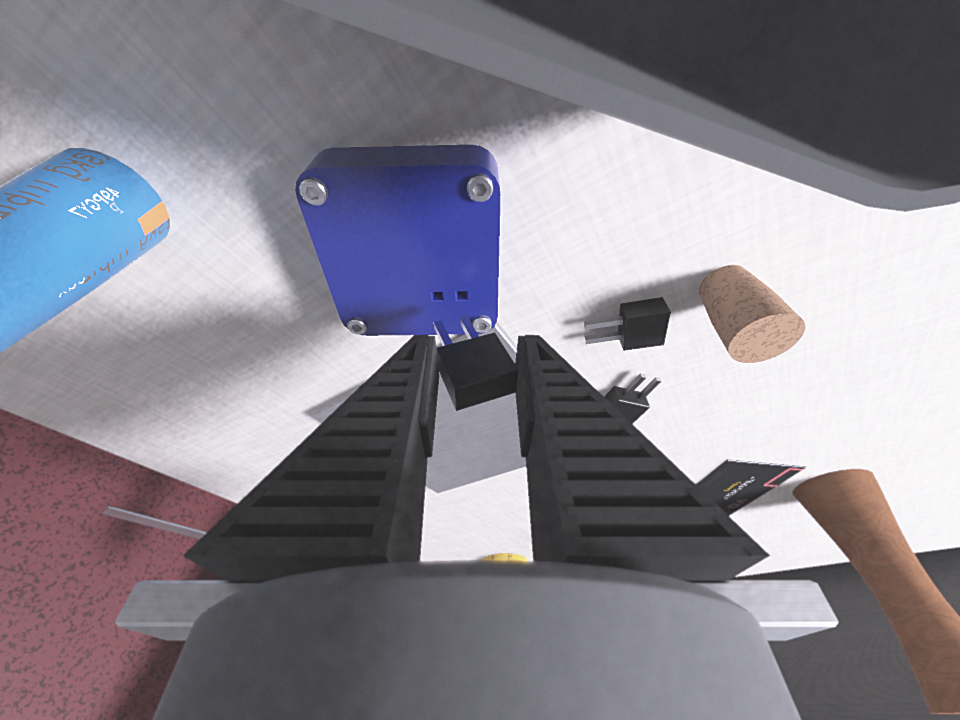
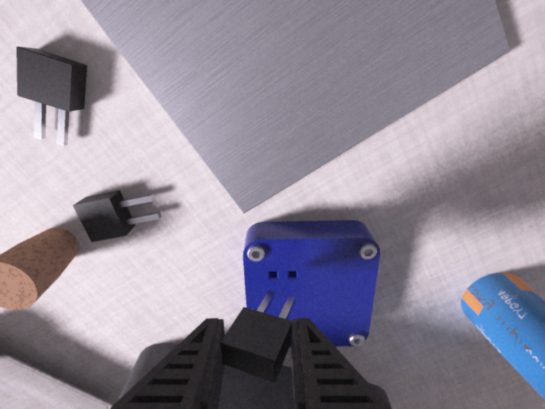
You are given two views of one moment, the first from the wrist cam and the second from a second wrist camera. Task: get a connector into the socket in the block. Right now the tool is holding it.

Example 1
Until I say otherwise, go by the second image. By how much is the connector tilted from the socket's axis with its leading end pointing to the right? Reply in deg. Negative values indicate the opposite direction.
21
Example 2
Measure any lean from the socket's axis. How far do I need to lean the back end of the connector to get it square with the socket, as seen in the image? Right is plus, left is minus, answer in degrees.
21°
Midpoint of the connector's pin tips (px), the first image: (450, 321)
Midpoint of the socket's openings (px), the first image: (449, 296)
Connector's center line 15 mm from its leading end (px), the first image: (467, 353)
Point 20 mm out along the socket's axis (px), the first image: (446, 338)
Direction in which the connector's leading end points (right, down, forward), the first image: [-0.36, -0.66, 0.66]
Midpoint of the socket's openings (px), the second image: (283, 275)
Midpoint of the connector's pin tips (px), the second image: (281, 296)
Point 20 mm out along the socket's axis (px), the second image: (285, 310)
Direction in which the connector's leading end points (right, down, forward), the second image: [0.36, -0.38, 0.85]
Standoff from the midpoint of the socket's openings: 12.5 mm
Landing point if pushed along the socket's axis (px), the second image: (281, 275)
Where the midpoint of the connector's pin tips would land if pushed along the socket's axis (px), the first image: (452, 296)
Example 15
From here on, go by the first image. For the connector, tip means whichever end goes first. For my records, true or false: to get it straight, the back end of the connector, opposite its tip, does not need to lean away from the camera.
False
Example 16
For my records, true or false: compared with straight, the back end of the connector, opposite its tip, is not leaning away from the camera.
True
